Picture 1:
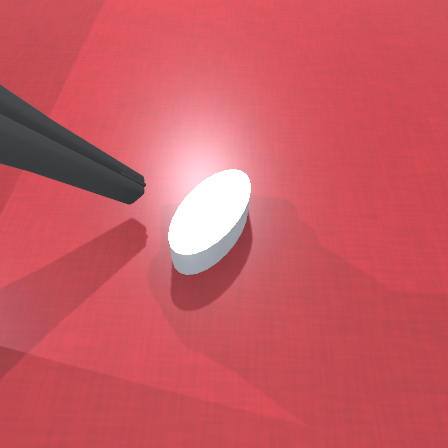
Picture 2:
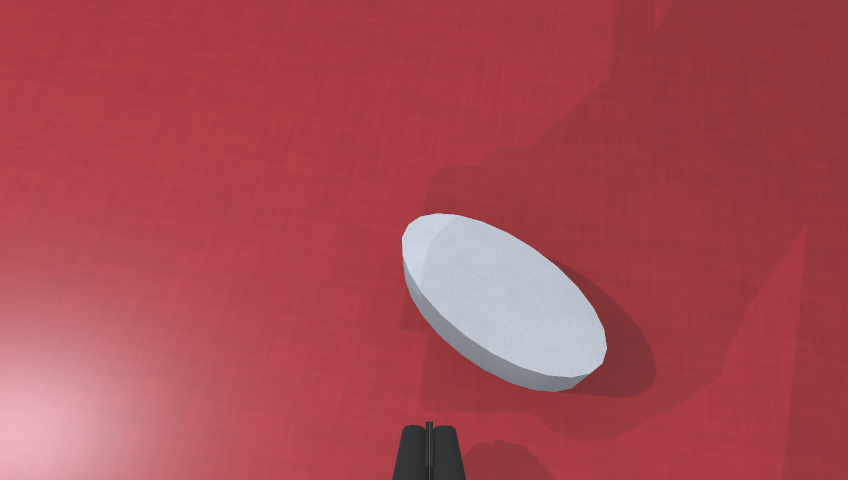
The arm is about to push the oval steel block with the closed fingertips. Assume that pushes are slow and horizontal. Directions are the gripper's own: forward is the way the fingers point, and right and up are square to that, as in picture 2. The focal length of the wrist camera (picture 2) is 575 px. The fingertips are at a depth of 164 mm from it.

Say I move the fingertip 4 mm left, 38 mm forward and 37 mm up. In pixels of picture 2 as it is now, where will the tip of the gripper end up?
(415, 270)

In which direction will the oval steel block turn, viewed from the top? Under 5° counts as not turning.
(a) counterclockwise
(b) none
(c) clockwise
c

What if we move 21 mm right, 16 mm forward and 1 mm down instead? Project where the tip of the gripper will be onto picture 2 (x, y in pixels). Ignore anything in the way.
(497, 412)

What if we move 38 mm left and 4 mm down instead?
(295, 455)
